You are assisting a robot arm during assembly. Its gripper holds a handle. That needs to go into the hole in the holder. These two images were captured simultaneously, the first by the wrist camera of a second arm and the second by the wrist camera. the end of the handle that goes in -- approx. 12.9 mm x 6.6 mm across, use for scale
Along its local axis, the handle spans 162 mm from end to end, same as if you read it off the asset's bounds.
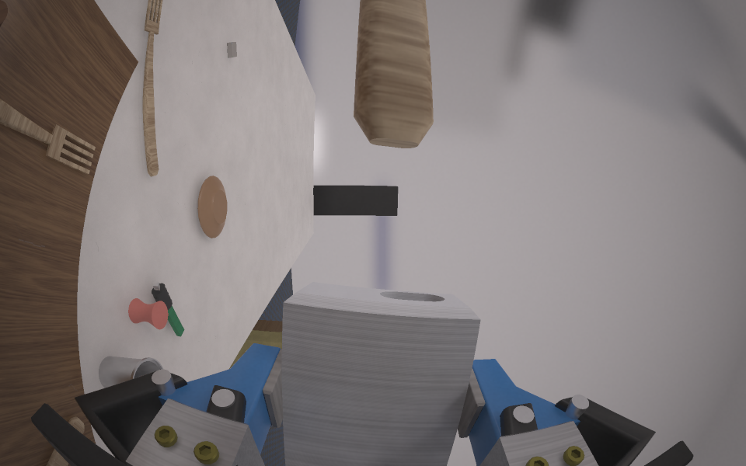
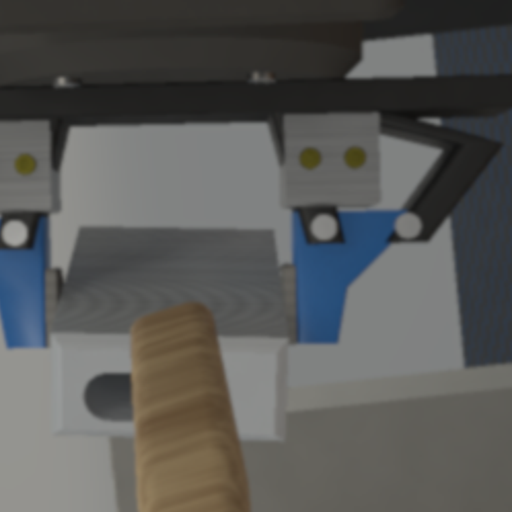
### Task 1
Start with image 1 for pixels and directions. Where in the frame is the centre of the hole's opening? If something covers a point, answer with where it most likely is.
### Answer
(412, 296)

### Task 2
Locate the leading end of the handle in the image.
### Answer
(394, 143)

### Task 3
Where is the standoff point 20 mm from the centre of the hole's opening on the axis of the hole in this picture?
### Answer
(420, 212)

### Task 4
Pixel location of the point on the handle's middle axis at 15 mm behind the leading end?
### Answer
(394, 61)

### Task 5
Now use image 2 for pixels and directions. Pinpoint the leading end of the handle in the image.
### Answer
(171, 320)

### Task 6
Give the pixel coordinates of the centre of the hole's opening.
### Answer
(127, 397)

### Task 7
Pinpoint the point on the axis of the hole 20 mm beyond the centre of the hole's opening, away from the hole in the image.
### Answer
(121, 447)

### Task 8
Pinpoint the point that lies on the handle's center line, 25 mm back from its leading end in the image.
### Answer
(178, 379)

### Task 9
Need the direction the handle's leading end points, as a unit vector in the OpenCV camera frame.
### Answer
[0.00, -0.23, 0.97]

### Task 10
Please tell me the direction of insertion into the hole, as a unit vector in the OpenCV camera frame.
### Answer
[0.06, -0.27, 0.96]

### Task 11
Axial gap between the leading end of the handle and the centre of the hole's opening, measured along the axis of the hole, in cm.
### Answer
2.76 cm

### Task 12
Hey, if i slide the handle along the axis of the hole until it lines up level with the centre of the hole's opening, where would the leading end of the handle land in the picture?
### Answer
(175, 262)

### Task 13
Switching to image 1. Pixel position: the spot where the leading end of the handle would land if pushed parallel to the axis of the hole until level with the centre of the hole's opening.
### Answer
(378, 324)

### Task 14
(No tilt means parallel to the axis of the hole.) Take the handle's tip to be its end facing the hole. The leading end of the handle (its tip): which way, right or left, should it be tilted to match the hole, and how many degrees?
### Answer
Left, 3°

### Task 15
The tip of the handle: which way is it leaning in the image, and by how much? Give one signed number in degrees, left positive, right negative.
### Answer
-3°

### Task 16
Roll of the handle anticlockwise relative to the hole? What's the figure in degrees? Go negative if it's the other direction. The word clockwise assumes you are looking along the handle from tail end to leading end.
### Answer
18

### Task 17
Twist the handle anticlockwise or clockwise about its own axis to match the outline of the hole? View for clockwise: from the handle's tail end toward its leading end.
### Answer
clockwise

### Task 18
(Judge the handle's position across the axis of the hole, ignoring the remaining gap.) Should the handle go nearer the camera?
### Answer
No

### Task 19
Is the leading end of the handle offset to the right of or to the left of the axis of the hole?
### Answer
left

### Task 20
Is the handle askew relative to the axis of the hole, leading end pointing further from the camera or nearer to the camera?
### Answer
further
